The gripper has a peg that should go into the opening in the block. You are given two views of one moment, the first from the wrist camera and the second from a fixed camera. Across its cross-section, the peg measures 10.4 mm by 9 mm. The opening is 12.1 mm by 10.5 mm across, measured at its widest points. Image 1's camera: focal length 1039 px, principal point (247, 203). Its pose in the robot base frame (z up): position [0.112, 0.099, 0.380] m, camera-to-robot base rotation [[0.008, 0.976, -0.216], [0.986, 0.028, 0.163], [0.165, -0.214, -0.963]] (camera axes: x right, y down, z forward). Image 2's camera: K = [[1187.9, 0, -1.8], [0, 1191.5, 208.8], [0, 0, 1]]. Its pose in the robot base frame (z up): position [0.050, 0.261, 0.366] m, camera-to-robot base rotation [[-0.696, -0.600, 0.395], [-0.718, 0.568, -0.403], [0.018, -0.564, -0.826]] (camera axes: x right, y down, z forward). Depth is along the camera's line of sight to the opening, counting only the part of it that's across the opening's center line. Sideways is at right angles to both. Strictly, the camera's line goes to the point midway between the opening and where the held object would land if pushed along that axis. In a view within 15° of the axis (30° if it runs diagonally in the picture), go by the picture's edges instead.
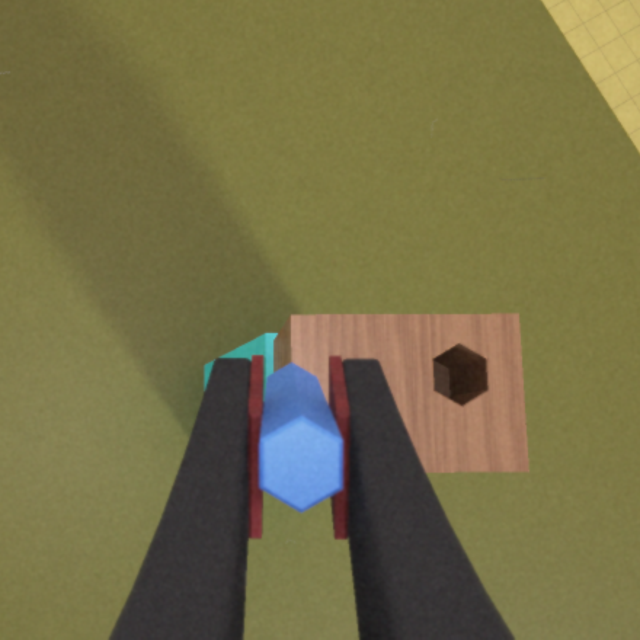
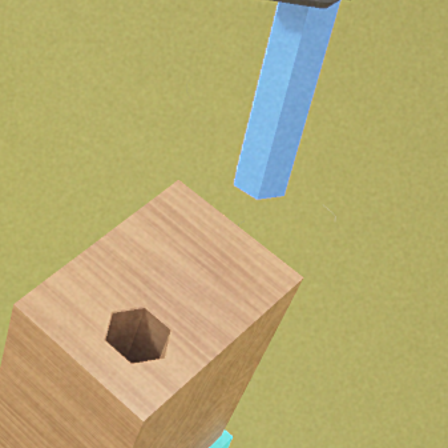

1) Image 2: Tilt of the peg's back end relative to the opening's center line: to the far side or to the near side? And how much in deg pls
Far side, 6.6 degrees
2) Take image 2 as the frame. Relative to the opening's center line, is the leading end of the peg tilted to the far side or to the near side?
Near side
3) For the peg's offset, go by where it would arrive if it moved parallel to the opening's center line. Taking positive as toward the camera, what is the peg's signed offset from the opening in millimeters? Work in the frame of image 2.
-32.6 mm
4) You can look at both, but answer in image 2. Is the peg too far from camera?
Yes
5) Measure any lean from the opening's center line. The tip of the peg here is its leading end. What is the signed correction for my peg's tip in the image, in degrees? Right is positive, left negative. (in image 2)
-6.1°
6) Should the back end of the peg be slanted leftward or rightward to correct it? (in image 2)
It should be slanted rightward.
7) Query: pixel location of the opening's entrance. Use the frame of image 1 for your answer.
(460, 374)
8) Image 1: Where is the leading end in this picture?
(292, 390)
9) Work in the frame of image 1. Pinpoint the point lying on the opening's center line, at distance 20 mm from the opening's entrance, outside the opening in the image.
(487, 367)
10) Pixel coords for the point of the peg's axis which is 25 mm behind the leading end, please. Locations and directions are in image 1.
(294, 407)
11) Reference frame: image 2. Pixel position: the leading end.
(259, 183)
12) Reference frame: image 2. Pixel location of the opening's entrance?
(138, 334)
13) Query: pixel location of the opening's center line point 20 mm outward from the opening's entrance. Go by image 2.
(164, 264)
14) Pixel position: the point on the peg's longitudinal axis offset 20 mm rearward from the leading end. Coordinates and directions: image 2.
(284, 93)
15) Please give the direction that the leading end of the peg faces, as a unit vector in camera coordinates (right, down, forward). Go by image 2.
[-0.06, 0.74, 0.67]
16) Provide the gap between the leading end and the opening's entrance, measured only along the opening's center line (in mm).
11.9 mm
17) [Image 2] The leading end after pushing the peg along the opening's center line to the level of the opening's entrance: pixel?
(242, 224)
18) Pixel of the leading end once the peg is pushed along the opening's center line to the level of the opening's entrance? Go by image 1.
(287, 393)
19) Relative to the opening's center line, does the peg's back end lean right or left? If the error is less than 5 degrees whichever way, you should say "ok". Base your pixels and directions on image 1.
ok
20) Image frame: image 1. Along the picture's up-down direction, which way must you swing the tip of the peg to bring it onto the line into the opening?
Downward
